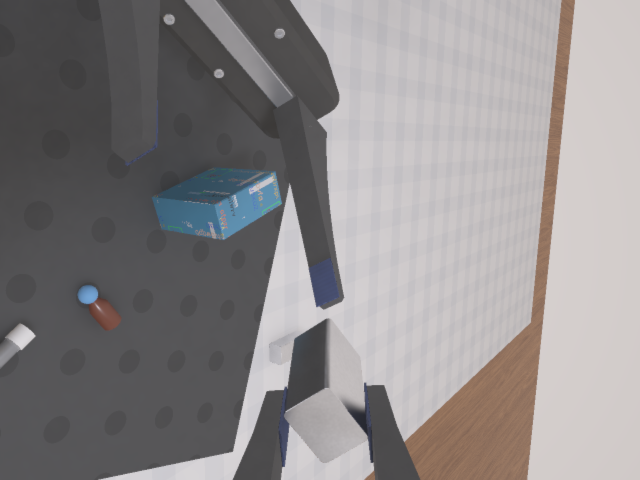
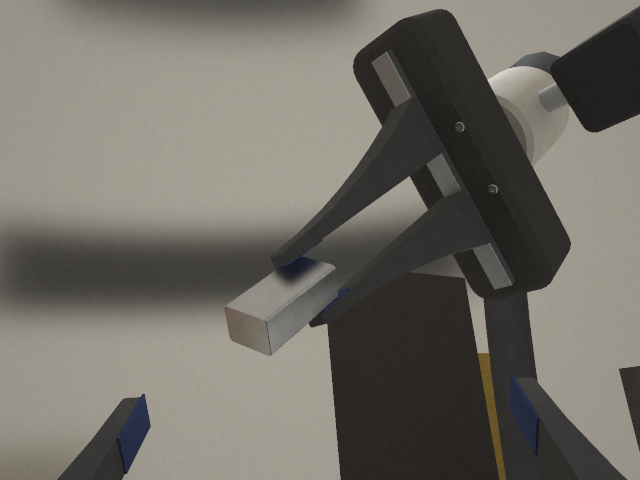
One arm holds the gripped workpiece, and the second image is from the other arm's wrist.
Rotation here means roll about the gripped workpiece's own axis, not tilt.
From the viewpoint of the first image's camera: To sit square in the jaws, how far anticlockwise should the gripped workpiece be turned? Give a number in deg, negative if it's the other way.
-31
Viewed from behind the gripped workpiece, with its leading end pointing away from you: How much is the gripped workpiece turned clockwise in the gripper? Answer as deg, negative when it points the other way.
-31
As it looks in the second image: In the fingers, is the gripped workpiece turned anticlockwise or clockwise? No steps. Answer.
Clockwise
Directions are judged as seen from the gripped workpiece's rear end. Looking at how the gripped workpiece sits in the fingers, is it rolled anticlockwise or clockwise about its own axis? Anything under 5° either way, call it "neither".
Anticlockwise
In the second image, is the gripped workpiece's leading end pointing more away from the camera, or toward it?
Toward
